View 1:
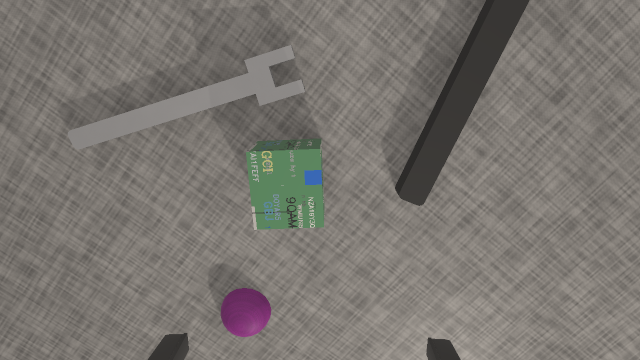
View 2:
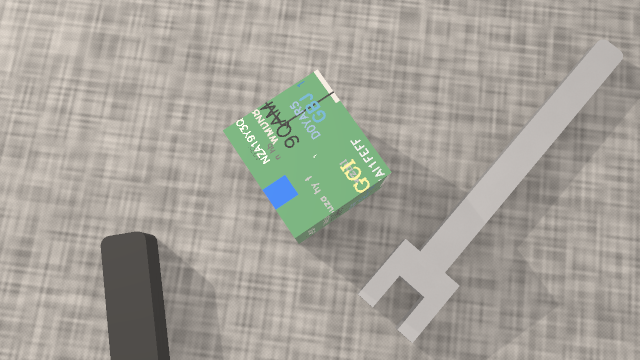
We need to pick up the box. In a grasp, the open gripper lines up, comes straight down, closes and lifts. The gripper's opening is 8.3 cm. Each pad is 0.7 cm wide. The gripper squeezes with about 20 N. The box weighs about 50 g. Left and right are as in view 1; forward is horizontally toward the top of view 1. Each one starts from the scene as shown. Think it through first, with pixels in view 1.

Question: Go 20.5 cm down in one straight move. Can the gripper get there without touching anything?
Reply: Path of the gripper's tip: (307, 343) to (319, 180)
Height above the table: 22.5 cm to 2.0 cm
After 17.5 cm, a finger hits the box at (266, 186).
Answer: No

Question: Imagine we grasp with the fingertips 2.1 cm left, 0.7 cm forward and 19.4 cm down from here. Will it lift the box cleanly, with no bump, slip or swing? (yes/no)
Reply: Open fingertips: (246, 175) and (343, 176)
Their height above the table: 3.1 cm
Way in: clear.
The fingers overlap it by 2.0 cm from their tips.
Width at the pads: 5.9 cm
Once gripped, the pads press on it head-on.
Weight: about 50 g
Center of mass: (289, 182), 0.7 cm horizontally from the middle of where it's gripped
The pads can hold that.
Answer: yes
